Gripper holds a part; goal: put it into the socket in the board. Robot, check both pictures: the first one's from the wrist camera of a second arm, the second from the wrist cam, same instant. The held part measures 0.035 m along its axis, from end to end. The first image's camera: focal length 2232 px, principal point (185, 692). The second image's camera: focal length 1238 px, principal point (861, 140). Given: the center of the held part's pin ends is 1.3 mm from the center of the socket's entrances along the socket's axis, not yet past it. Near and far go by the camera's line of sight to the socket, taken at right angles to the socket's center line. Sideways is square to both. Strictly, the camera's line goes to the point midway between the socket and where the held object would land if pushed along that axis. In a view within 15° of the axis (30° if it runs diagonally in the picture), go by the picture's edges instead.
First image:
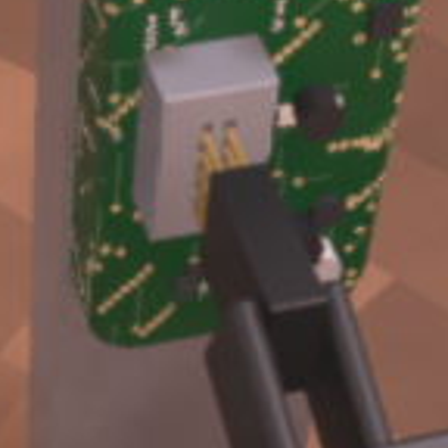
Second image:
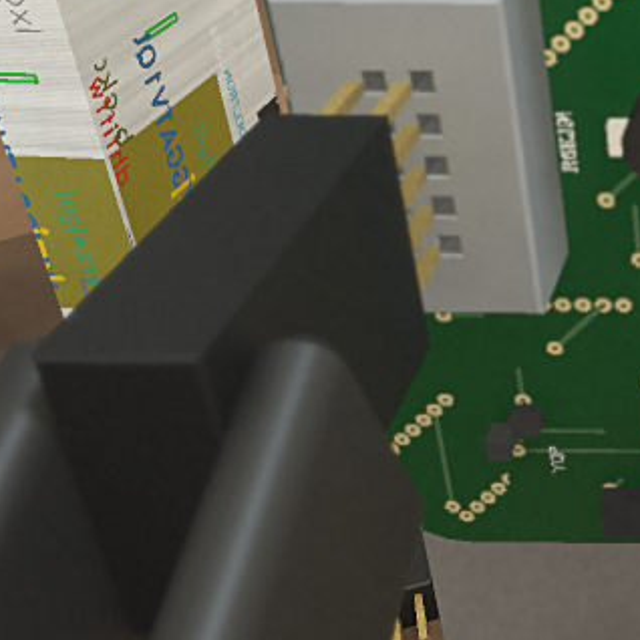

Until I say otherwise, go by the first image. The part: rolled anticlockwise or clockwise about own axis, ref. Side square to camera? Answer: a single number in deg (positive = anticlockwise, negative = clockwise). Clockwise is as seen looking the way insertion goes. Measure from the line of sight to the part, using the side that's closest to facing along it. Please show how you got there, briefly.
Across its tip, its midline runs from (196, 173) to (227, 167)
Square to the camera, that would run from (197, 177) to (226, 163)
So it's rolled about 22° clockwise
Answer: -22
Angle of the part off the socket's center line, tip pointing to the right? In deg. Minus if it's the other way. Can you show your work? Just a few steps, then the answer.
Tip at (211, 170)
30 mm back along its center line: (280, 325)
If it were straight, that would be at (280, 325)
The difference has a component of 0.0 px to the right
At about 7.46 px/mm, that's 0.0 / 7.46 = 0.0 mm
Its tail end leans asin(0.0 / 30) = 0° that way
Answer: 0
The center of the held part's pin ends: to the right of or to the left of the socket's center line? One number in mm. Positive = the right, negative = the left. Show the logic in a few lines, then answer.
Tip at (211, 170), socket at (213, 164)
Gap along the axis ≈ 1.3 mm
Pushed straight in, it lands at (208, 164)
Its miss has a component of 4.3 px to the left
Scale that way ≈ 7.09 px/mm
Offset = 4.3 / 7.09 = 0.6 mm
Answer: -0.6
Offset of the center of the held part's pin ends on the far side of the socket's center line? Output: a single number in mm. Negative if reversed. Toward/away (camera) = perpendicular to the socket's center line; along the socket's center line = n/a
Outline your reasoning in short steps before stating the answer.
The first image: tip at (211, 170), socket at (213, 164)
The second image: tip at (396, 172), socket at (412, 167)
Let g be the gap along the axis, d the offset away from the first image's camera, and s the offset to the right in the first image
s ≈ -0.6 mm
In the first image it looks 0.6 mm out along the axis: 0.75 g + 0.67 d = 0.6
In the second image it looks -0.7 mm across the axis (right is positive): 0.86 d + 0.52 s = -0.7
Solving: g = 1.2 mm, d = -0.5 mm
Answer: -0.5
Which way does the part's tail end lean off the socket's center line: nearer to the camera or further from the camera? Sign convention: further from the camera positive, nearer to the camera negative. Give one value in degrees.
0
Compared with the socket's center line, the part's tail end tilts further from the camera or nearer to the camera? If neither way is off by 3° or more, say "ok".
ok
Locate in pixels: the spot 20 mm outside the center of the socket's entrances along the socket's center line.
(258, 265)
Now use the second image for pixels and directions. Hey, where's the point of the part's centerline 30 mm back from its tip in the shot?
(206, 444)
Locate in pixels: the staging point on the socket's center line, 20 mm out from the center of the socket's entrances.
(306, 322)
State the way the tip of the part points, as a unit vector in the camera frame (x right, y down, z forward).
[0.00, -0.46, 0.89]
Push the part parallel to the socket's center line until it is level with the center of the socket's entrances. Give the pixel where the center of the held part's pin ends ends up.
(401, 164)
